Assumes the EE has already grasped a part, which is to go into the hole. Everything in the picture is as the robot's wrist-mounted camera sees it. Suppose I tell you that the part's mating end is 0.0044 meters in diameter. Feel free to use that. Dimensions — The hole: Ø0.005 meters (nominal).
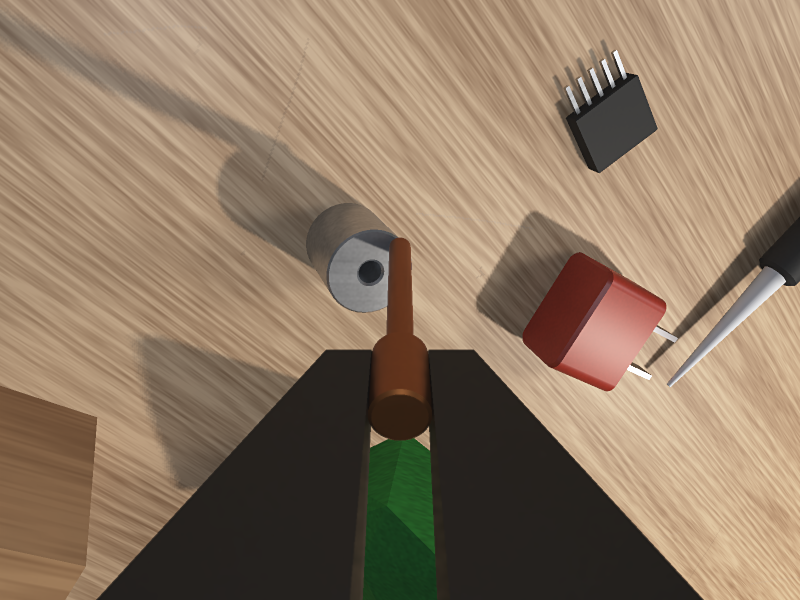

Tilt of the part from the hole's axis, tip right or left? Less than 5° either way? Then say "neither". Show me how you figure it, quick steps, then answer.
Tip at (399, 246)
50 mm back along its center line: (399, 390)
If it were straight, that would be at (515, 362)
The difference has a component of 108.6 px left
At about 6.52 px/mm, that's 108.6 / 6.52 = 16.7 mm
Its rear end leans asin(16.7 / 50) = 20° that way, so its tip points right
Answer: Right

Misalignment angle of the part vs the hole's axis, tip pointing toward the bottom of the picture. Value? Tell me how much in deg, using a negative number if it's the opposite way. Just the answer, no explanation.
-3

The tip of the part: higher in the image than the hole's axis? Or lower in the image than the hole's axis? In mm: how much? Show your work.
Tip at (399, 246), hole at (370, 272)
Gap along the axis ≈ 0.8 mm
Pushed straight in, it lands at (398, 245)
Its miss has a component of 23.8 px toward the top of the picture
Scale that way ≈ 4.48 px/mm
Offset = 23.8 / 4.48 = 5.3 mm
Answer: 5.3 mm higher
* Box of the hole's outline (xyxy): [359, 261, 382, 283]
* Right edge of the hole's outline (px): (382, 271)
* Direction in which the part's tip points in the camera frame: [0.00, -0.48, 0.88]
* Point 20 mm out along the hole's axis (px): (403, 313)
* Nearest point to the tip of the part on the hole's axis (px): (371, 274)
